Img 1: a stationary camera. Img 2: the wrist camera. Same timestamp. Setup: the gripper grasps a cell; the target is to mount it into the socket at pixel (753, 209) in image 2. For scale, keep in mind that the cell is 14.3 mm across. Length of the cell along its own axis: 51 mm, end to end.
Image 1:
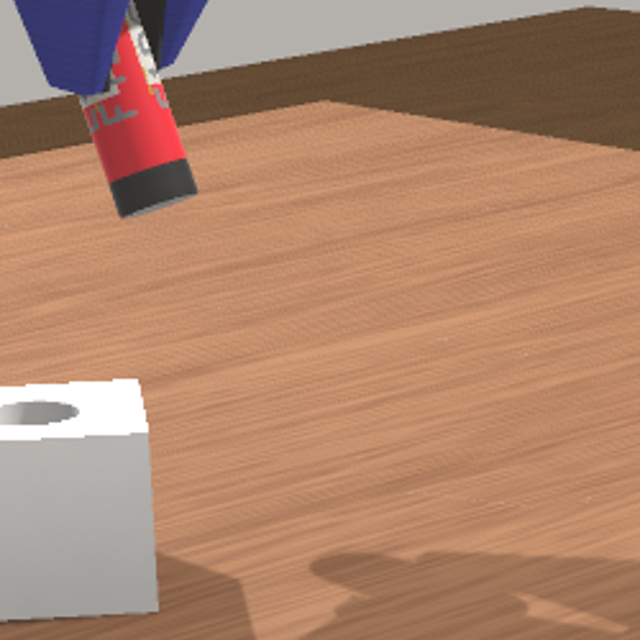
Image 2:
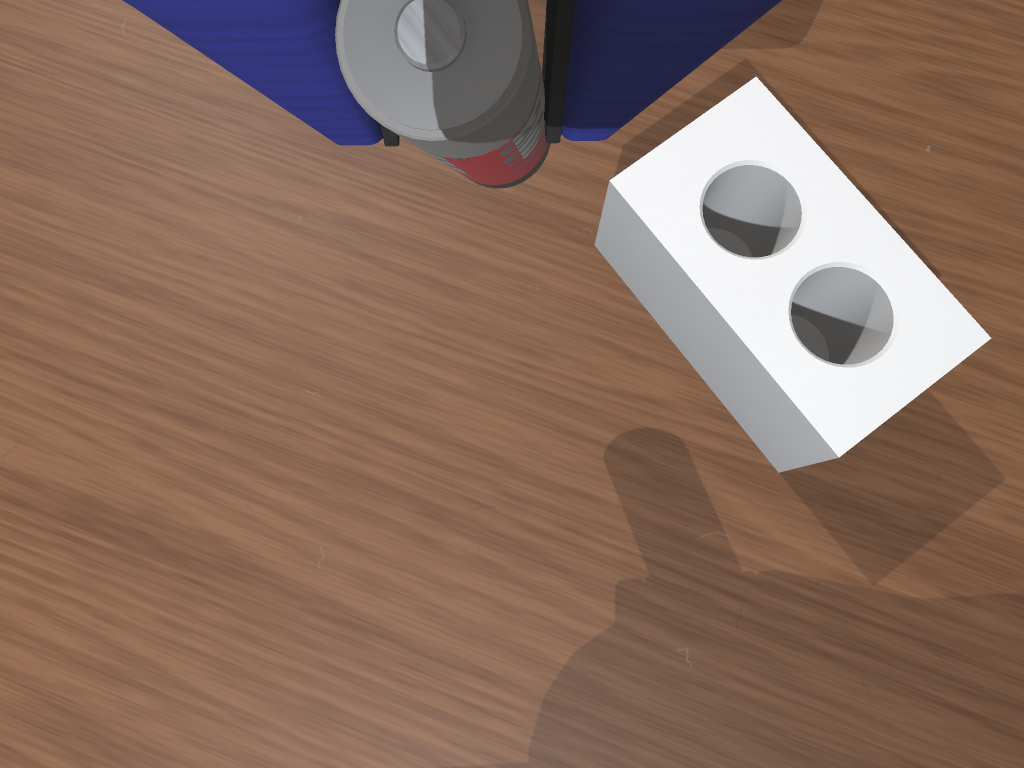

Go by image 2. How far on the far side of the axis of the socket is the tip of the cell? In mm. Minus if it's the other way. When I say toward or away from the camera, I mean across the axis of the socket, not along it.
-13
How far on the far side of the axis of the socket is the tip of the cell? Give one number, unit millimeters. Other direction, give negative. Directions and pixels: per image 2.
-13
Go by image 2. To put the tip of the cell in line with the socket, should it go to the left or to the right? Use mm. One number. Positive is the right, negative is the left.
39
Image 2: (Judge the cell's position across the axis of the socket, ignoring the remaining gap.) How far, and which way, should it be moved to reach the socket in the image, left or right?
39 mm right
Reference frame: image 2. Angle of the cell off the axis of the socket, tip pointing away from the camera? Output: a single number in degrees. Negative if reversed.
21
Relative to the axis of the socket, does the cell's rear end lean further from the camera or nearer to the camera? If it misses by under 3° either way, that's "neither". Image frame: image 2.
Nearer
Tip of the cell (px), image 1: (159, 207)
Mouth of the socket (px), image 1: (29, 411)
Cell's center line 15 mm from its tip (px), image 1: (131, 124)
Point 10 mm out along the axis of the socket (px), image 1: (25, 351)
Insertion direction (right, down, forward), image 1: [0.07, 0.98, 0.16]
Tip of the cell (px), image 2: (498, 134)
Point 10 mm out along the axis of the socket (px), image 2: (771, 182)
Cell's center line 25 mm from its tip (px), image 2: (475, 100)
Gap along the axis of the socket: 26 mm
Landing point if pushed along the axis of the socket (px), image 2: (504, 212)
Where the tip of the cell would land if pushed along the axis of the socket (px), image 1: (167, 351)
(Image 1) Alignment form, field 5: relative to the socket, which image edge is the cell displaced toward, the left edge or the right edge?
Right edge
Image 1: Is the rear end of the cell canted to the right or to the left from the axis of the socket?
Left
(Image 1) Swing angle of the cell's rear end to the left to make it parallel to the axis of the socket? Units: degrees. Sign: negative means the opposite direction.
-15
